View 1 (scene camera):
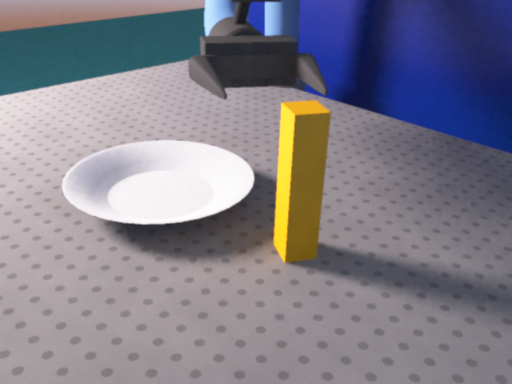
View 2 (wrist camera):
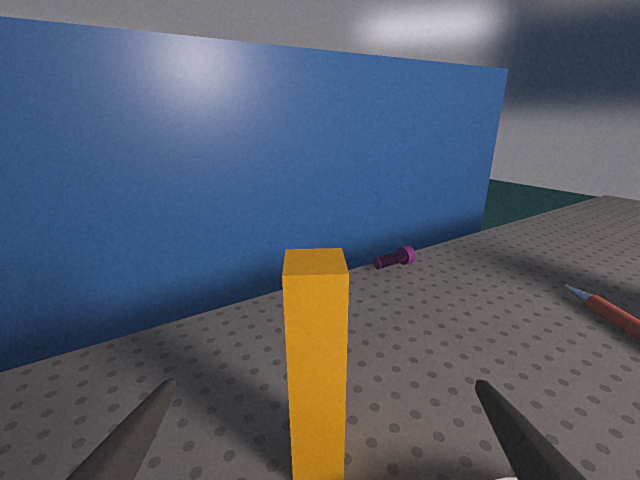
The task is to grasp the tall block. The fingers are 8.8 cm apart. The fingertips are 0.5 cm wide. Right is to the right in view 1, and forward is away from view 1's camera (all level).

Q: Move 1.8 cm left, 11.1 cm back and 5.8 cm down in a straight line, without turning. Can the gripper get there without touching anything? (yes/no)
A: no
